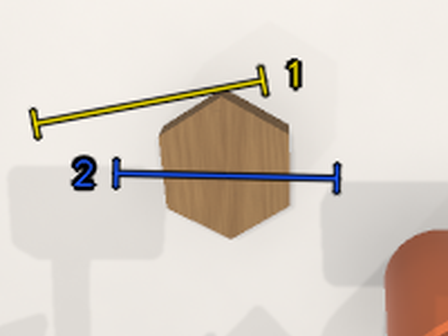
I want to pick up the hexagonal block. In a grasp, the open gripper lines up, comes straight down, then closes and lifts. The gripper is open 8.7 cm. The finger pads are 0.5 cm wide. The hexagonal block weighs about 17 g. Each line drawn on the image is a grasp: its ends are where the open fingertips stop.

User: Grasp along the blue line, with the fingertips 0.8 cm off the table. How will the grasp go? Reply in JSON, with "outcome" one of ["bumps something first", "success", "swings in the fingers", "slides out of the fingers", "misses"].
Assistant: {"outcome": "success"}
